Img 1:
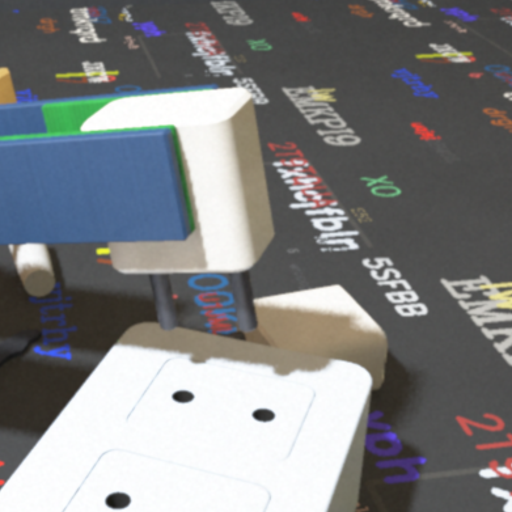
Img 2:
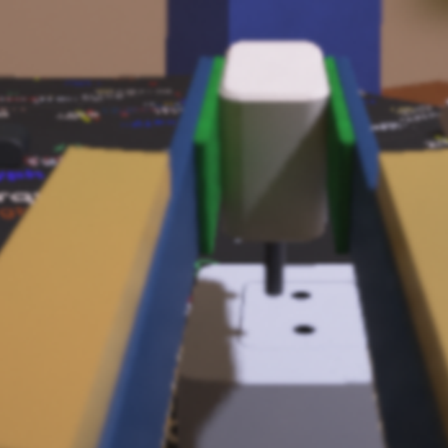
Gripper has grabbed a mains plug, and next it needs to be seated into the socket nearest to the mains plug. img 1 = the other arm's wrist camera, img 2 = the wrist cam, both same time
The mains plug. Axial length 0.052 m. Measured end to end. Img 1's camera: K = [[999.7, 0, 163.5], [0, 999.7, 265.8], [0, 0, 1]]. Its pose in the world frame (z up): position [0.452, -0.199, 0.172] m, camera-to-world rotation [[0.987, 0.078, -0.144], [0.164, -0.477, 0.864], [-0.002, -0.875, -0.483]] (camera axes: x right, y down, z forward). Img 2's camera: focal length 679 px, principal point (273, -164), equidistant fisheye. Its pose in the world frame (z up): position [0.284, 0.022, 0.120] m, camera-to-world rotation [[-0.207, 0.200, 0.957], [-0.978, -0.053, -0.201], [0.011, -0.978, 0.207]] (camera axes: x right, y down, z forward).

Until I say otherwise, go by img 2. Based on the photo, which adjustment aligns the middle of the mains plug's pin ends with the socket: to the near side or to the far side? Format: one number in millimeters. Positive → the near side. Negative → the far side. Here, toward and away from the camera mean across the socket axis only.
-6.3

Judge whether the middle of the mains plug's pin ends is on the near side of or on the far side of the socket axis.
near side

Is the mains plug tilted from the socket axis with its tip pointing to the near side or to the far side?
far side

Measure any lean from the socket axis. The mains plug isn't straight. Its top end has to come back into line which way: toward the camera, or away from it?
away
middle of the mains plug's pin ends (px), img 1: (208, 327)
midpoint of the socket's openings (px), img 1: (222, 405)
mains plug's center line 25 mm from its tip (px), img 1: (188, 225)
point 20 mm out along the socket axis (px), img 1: (225, 330)
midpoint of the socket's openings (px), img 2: (302, 311)
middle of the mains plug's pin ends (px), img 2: (273, 268)
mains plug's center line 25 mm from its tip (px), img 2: (273, 178)
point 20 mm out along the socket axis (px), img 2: (304, 240)
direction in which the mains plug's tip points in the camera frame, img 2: [0.00, 1.00, 0.00]
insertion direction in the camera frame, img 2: [-0.01, 0.98, -0.21]
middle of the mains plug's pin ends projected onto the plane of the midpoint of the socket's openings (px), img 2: (273, 323)
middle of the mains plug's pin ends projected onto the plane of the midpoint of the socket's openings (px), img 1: (207, 382)

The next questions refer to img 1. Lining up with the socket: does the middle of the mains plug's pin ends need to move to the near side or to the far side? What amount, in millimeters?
8.6 mm to the near side

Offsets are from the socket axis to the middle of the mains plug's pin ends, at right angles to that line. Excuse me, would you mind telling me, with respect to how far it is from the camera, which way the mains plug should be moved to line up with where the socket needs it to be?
Nearer the camera
